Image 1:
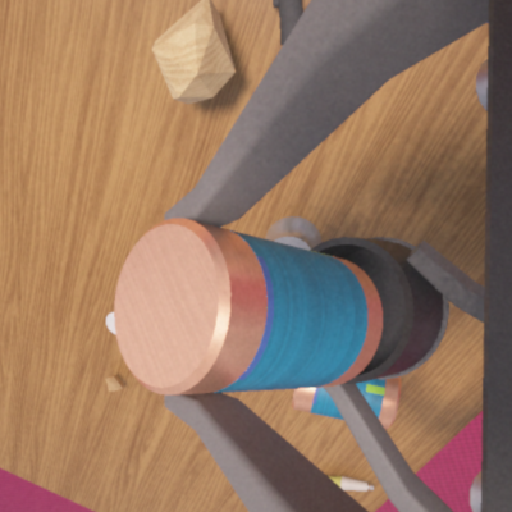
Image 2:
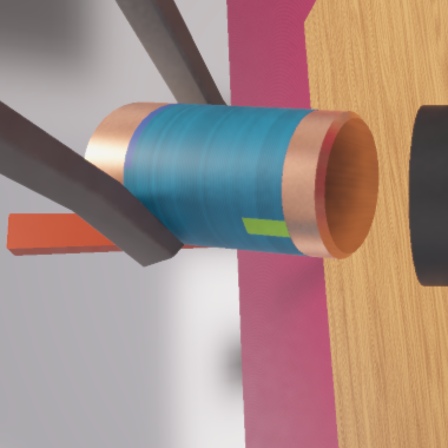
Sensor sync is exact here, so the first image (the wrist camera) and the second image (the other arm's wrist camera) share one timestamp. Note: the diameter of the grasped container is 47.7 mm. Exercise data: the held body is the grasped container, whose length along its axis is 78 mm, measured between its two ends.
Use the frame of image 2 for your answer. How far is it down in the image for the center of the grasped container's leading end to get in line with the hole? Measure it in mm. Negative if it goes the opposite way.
3.3

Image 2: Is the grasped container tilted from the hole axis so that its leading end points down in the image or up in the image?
down

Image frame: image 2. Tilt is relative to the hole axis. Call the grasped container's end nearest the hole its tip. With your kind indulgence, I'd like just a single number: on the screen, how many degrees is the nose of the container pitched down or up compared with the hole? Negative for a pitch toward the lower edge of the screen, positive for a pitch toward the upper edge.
-4°

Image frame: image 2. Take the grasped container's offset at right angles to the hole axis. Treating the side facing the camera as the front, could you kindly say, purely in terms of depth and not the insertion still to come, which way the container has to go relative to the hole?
Toward the back

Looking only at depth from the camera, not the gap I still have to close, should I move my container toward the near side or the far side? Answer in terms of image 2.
Toward the far side.

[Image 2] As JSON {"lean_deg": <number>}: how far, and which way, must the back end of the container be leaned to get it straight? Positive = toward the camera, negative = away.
{"lean_deg": 5}

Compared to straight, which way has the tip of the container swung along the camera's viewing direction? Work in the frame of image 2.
Toward the camera
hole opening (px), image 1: (340, 311)
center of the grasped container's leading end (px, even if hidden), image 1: (323, 322)
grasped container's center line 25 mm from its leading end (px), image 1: (281, 318)
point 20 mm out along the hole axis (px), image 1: (311, 313)
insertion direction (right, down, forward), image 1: [0.75, -0.06, 0.65]
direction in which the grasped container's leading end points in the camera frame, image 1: [0.75, 0.05, 0.66]
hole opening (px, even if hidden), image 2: (425, 195)
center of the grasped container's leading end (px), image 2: (355, 186)
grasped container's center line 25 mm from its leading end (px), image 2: (284, 181)
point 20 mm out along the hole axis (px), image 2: (367, 195)
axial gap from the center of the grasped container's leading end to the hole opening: 21.9 mm
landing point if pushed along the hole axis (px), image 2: (422, 185)
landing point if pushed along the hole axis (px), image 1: (355, 319)

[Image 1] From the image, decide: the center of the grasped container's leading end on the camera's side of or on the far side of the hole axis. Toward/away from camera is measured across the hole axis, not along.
camera's side
